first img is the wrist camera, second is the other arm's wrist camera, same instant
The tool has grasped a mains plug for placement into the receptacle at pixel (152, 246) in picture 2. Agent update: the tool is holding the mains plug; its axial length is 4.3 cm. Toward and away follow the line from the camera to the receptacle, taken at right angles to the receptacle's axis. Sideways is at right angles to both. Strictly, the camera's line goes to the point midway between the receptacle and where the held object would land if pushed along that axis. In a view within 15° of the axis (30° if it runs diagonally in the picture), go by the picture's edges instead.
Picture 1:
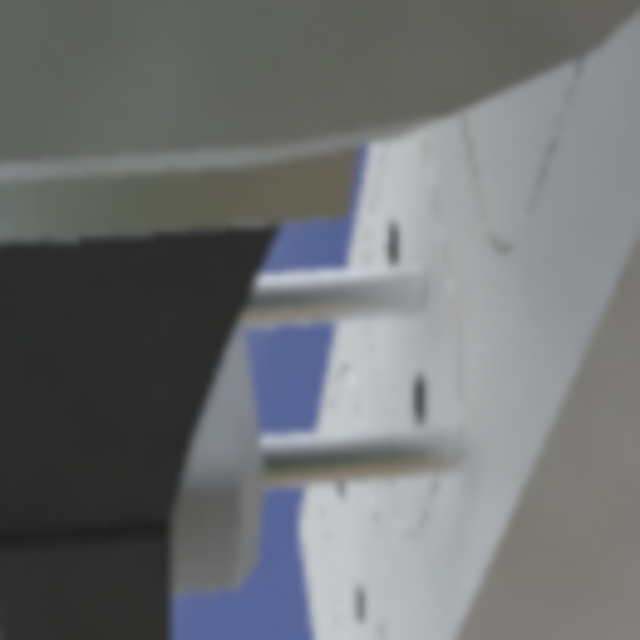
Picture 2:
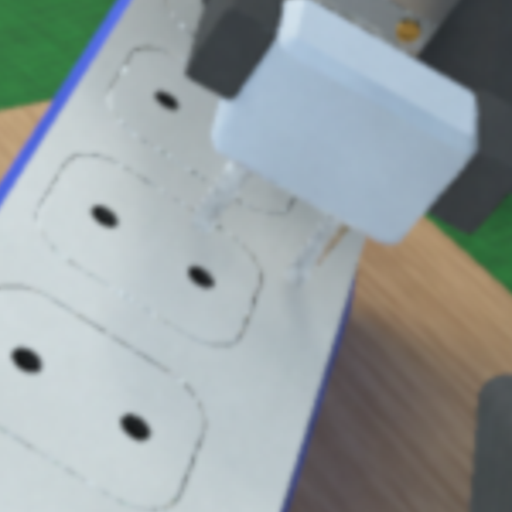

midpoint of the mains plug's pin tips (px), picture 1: (440, 366)
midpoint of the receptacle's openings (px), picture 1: (406, 322)
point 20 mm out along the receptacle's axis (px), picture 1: (212, 336)
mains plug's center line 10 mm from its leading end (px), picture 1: (331, 374)
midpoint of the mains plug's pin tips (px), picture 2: (247, 251)
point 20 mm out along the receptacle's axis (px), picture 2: (212, 162)
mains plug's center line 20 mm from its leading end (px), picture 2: (308, 170)
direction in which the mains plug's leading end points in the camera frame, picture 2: [-0.45, 0.61, 0.65]
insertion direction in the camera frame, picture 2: [-0.45, 0.62, 0.65]
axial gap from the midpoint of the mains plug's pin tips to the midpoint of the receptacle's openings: 1.2 mm
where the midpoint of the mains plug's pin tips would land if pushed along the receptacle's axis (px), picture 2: (243, 255)
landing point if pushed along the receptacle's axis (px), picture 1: (453, 365)

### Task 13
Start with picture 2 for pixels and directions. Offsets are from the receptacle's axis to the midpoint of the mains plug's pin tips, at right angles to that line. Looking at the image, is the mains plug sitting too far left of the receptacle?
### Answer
No

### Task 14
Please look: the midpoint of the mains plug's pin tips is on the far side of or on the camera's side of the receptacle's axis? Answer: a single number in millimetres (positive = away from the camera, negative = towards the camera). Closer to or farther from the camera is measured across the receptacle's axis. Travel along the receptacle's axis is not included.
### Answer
13.8

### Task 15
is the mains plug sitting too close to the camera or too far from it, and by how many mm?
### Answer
too far from the camera, 13.8 mm

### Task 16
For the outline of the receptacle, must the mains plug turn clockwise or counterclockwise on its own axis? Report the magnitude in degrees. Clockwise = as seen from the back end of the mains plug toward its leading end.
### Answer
7 degrees clockwise

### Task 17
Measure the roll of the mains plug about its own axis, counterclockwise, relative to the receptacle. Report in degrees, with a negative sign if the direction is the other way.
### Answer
7
